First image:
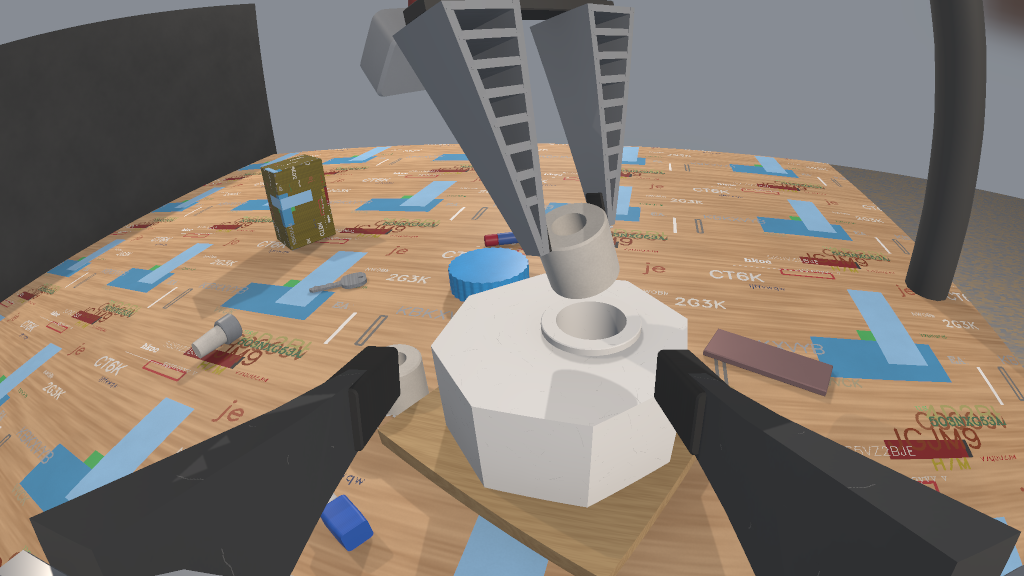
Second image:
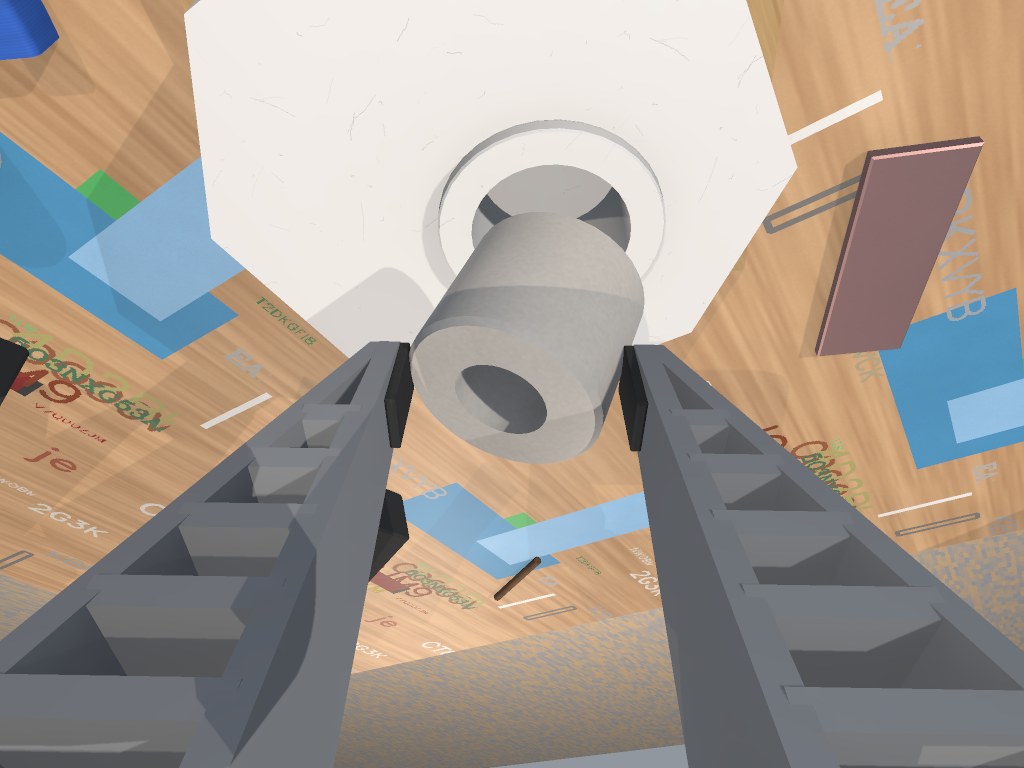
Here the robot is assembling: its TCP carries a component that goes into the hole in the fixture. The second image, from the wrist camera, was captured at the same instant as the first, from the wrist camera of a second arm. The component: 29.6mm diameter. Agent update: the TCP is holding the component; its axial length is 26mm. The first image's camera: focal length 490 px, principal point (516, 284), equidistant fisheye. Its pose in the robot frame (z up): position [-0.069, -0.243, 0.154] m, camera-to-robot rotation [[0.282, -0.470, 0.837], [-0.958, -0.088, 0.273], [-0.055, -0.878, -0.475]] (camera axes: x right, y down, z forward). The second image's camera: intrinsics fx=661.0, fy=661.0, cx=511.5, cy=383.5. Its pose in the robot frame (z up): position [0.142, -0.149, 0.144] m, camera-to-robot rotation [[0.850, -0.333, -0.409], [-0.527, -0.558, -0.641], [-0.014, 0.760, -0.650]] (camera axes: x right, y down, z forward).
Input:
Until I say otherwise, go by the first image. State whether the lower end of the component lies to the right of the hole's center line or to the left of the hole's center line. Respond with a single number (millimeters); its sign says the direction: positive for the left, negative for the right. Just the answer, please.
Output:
+3.3

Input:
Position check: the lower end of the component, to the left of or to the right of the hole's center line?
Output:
left

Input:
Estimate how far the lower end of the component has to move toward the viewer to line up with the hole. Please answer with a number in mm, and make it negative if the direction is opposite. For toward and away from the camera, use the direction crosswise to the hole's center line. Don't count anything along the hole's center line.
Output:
+3.0

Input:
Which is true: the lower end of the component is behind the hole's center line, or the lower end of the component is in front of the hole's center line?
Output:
behind

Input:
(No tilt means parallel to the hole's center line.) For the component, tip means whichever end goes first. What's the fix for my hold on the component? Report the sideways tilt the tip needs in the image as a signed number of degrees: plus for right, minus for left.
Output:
-13.4°

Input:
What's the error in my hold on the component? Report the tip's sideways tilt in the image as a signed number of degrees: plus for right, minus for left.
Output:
13.4°

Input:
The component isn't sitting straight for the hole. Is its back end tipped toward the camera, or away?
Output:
Toward
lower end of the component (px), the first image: (584, 273)
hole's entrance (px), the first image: (591, 319)
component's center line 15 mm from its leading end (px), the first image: (575, 245)
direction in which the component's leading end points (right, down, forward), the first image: [0.31, 0.71, 0.63]
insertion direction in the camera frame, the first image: [0.05, 0.88, 0.47]
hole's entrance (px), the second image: (550, 236)
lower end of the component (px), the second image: (556, 290)
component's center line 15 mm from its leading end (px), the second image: (525, 350)
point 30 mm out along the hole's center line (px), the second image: (555, 350)
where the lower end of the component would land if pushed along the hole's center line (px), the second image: (552, 216)
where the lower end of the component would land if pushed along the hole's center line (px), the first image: (583, 315)

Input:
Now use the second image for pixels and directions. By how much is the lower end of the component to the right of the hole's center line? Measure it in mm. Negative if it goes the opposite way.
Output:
+0.5
